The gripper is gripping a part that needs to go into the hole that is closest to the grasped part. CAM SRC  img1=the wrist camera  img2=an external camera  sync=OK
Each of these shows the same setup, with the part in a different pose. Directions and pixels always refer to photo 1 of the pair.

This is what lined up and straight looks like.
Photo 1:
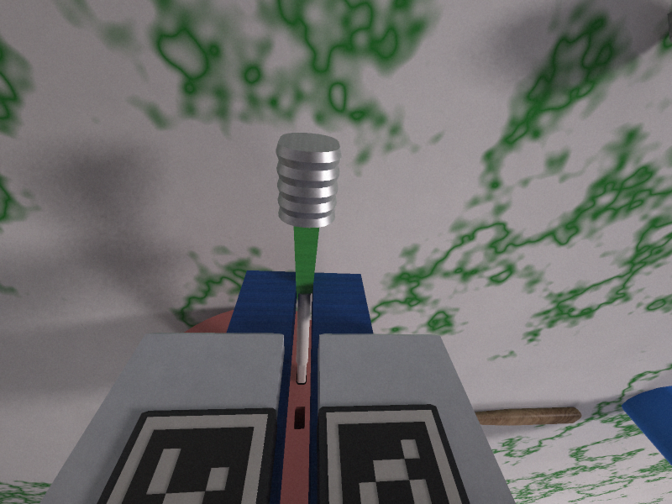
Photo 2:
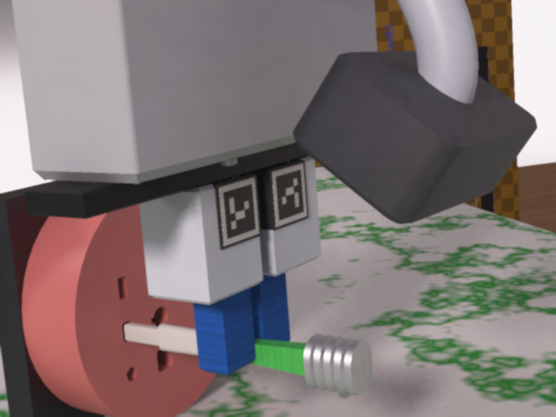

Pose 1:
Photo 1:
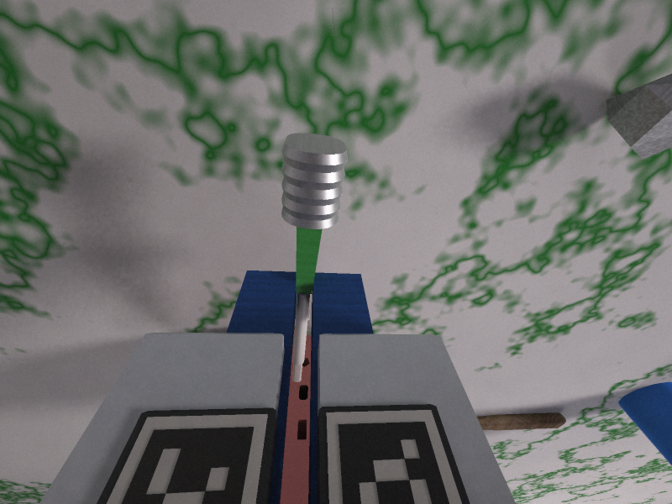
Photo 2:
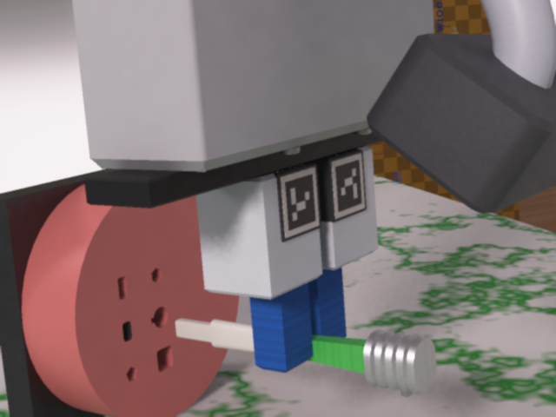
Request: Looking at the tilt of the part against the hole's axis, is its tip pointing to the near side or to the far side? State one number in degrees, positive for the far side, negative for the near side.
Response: +1

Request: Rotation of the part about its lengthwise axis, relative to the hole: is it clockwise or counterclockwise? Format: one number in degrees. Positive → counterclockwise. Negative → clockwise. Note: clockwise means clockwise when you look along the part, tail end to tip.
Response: 0

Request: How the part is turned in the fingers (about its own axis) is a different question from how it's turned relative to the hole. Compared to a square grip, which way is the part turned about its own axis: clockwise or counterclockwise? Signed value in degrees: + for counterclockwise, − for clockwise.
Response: 0
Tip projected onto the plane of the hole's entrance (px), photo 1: (296,398)
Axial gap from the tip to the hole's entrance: 18.7 mm
